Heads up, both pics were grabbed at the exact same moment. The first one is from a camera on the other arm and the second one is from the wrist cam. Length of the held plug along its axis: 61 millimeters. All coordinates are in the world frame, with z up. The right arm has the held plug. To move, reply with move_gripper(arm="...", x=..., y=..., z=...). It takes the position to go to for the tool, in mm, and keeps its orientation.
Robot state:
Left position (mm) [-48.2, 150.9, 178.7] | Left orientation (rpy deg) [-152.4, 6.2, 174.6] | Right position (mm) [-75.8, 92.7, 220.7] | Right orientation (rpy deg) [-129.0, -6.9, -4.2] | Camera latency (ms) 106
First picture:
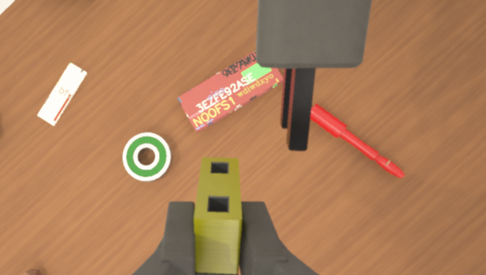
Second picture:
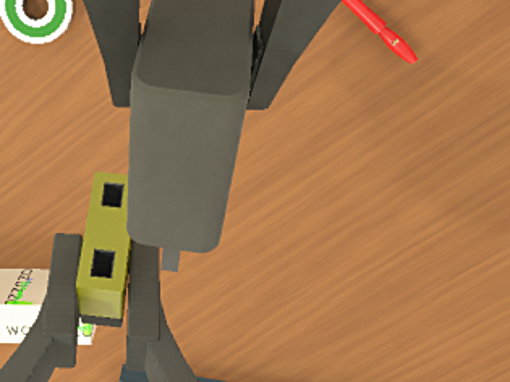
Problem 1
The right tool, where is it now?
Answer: [-75.8, 92.7, 220.7]
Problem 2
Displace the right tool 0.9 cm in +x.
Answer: move_gripper(arm="right", x=-66.8, y=92.7, z=220.7)
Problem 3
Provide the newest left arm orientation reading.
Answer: [-152.4, 6.2, 174.6]
